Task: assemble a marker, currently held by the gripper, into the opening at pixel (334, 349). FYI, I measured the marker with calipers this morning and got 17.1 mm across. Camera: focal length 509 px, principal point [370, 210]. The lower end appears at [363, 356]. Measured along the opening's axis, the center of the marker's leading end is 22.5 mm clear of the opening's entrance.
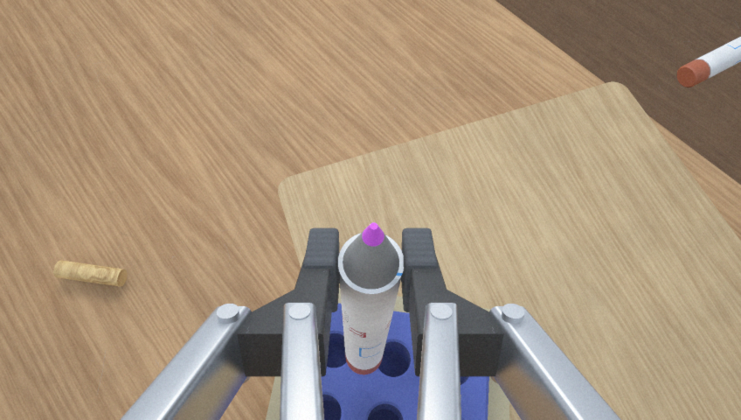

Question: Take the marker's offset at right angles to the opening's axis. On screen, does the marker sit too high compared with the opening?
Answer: No
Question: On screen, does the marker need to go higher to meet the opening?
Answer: Yes
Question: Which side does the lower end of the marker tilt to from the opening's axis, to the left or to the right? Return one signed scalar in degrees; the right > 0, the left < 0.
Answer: -2
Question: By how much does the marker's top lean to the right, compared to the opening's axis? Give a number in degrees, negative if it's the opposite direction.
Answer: 2
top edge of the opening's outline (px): [334, 332]
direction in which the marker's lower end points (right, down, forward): [-0.03, 0.45, 0.89]
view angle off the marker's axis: 11 degrees
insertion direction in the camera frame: [0.00, 0.46, 0.89]
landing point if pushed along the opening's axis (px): [364, 365]
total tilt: 2 degrees
